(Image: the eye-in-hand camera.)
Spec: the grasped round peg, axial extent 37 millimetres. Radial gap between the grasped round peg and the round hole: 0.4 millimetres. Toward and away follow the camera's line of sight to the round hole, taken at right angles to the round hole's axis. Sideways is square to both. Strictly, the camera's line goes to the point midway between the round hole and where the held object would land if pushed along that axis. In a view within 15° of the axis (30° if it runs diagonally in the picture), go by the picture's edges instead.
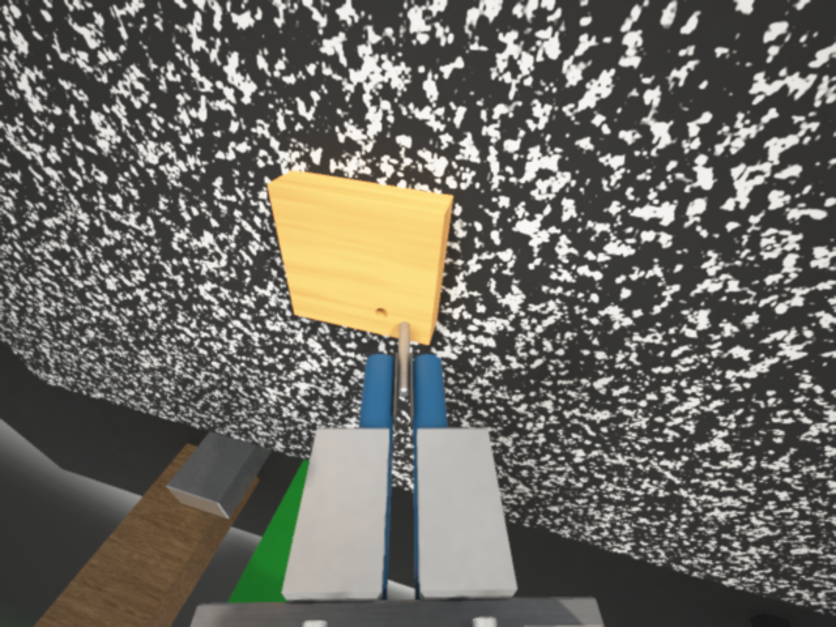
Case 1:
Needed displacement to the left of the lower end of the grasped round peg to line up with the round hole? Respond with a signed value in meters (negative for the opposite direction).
0.0113
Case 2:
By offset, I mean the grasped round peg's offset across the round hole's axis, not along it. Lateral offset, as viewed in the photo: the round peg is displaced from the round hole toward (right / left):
Right
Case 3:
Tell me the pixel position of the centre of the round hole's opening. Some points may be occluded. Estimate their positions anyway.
[381, 313]
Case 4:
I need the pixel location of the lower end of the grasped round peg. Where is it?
[404, 324]
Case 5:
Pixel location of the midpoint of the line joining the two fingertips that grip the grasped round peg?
[404, 361]
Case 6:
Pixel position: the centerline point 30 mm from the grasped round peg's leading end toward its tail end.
[403, 378]
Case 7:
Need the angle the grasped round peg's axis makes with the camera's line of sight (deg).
43.8°
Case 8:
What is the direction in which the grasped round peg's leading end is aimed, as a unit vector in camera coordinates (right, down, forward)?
[-0.02, -0.67, 0.74]
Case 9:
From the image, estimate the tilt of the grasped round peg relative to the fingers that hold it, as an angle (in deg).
0.0°
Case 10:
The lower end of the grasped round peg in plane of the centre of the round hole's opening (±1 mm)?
Yes
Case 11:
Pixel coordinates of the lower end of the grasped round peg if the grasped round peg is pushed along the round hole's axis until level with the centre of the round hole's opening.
[405, 323]
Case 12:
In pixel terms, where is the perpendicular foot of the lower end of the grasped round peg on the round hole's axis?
[381, 313]
